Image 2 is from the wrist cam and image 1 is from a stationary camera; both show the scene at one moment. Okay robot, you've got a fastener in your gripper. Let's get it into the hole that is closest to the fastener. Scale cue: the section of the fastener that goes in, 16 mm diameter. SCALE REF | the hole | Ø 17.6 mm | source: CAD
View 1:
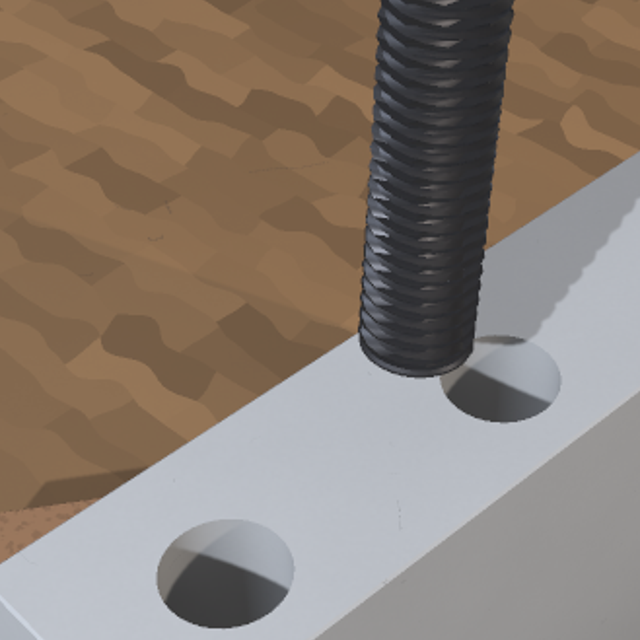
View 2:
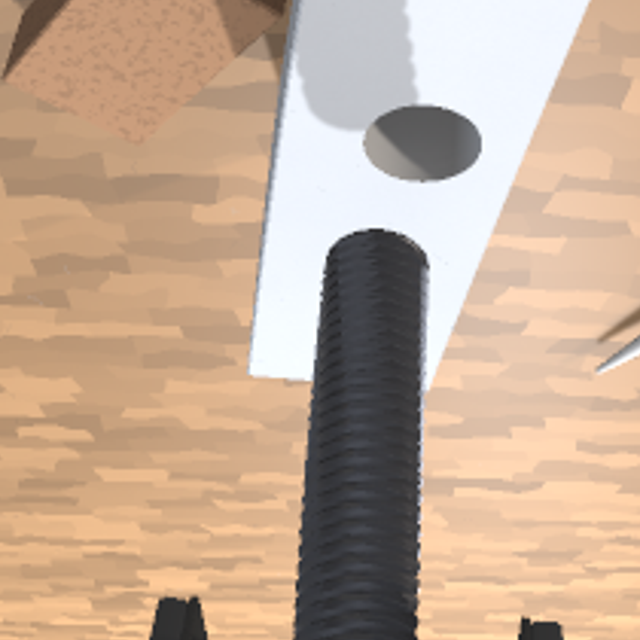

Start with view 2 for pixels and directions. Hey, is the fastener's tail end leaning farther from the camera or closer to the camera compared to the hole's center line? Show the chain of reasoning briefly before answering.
Tip at (376, 262)
50 mm back along its center line: (359, 553)
If it were straight, that would be at (365, 573)
The difference has a component of 17.3 px closer to the camera
At about 2.81 px/mm, that's 17.3 / 2.81 = 6.2 mm
Its tail end leans asin(6.2 / 50) = 7° that way, so its tip points farther from the camera
Final answer: Closer
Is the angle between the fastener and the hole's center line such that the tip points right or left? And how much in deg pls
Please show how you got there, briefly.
Tip at (376, 262)
50 mm back along its center line: (359, 553)
If it were straight, that would be at (365, 573)
The difference has a component of 5.9 px left
At about 7.7 px/mm, that's 5.9 / 7.7 = 0.8 mm
Its tail end leans asin(0.8 / 50) = 1° that way, so its tip points right
Final answer: Right, 1 degree
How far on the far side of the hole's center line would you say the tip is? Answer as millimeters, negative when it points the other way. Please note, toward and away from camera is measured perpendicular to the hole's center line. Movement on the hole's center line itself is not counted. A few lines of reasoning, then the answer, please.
View 2: tip at (376, 262), hole at (422, 145)
View 1: tip at (415, 343), hole at (500, 377)
Let g be the gap along the axis, d the offset away from view 2's camera, and s the offset to the right in view 2
s ≈ -6.1 mm
In view 2 it looks 17.9 mm out along the axis: 0.75 g + 0.66 d + 0.01 s = 17.9
In view 1 it looks 3.8 mm out along the axis: 0.69 g - 0.61 d - 0.39 s = 3.8
Solving: g = 13.0 mm, d = 12.4 mm
Final answer: 12.4
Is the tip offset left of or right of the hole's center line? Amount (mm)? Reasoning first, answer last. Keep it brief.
Tip at (376, 262), hole at (422, 145)
Gap along the axis ≈ 13.0 mm
Pushed straight in, it lands at (380, 195)
Its miss has a component of 40.2 px left
Scale that way ≈ 6.59 px/mm
Offset = 40.2 / 6.59 = 6.1 mm
Final answer: Left, 6.1 mm
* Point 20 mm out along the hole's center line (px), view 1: (507, 275)
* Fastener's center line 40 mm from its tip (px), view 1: (439, 83)
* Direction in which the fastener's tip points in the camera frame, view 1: [-0.10, 0.75, 0.65]
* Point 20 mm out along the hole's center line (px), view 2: (419, 252)
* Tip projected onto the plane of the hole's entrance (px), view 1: (414, 408)
